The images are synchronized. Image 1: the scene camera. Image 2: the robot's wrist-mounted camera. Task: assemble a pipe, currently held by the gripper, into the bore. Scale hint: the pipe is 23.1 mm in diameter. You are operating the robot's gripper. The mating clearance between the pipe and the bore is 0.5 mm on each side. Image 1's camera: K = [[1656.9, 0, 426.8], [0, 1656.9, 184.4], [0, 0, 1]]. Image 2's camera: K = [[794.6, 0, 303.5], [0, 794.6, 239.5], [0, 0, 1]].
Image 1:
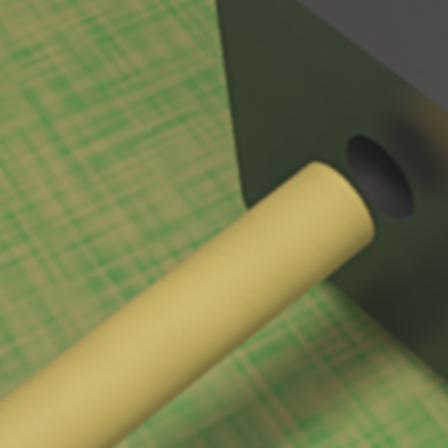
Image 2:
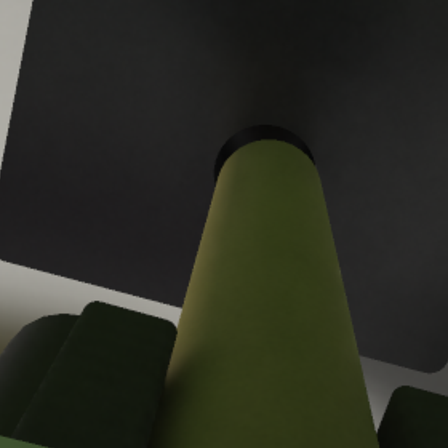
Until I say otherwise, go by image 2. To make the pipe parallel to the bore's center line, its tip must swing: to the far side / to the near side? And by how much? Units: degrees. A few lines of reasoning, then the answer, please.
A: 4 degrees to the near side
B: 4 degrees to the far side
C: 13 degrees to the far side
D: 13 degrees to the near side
Tip at (269, 191)
50 mm back along its center line: (267, 272)
If it were straight, that would be at (268, 290)
The difference has a component of 18.0 px to the near side
At about 5.61 px/mm, that's 18.0 / 5.61 = 3.2 mm
Its back end leans asin(3.2 / 50) = 4° that way, so its tip points to the far side
Answer: A
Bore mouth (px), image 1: (380, 178)
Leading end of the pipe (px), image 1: (339, 203)
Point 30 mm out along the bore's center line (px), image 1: (284, 244)
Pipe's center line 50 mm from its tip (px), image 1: (176, 331)
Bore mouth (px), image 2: (265, 174)
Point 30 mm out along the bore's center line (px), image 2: (264, 220)
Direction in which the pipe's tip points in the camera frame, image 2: [-0.03, -0.32, 0.95]
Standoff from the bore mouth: 12.1 mm
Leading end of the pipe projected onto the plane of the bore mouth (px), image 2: (269, 174)
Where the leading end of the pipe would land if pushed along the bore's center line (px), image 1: (377, 177)
